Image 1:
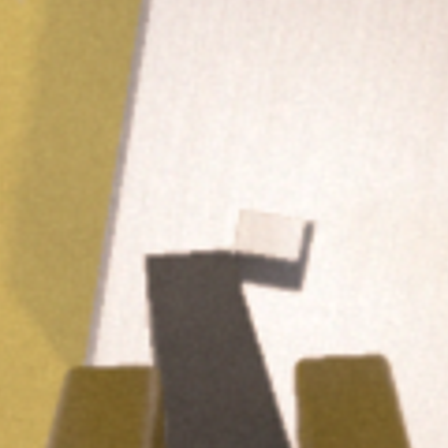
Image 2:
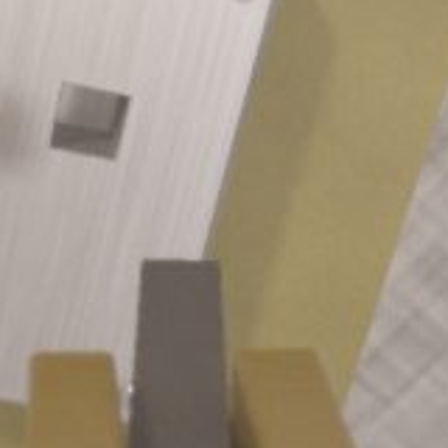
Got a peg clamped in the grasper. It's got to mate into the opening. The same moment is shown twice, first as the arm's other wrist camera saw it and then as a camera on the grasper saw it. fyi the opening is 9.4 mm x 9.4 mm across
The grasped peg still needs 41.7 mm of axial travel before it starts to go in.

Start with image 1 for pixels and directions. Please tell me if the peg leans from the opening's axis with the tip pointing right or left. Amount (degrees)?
Left, 5°
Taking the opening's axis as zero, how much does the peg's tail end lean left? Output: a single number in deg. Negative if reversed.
-5
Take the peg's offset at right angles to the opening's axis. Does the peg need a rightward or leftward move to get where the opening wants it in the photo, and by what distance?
Rightward, 9.4 mm
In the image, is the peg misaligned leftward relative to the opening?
Yes
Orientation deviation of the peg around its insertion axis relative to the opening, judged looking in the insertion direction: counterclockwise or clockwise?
counterclockwise
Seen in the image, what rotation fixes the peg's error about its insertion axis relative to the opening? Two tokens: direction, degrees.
clockwise 13
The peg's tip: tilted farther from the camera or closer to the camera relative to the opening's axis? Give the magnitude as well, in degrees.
Closer, 1°
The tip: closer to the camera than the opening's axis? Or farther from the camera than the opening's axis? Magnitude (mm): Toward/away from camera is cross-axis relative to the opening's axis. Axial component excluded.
Closer, 8.4 mm
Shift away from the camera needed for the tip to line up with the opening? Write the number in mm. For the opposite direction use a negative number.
+8.4
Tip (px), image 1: [189, 292]
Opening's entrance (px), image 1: [271, 251]
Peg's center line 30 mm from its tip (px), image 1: [214, 406]
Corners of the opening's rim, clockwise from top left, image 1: [242, 211], [314, 223], [301, 291], [229, 280]
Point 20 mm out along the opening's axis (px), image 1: [275, 301]
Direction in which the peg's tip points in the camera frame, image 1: [-0.09, -0.32, 0.94]
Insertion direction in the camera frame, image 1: [0.00, -0.31, 0.95]
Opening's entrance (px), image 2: [89, 122]
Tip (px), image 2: [179, 296]
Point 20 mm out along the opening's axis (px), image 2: [95, 167]
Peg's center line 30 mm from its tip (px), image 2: [178, 407]
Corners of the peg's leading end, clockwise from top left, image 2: [141, 258], [220, 260], [217, 332], [140, 331]
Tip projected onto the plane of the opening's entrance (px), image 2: [153, 181]
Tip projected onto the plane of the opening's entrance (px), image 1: [197, 188]
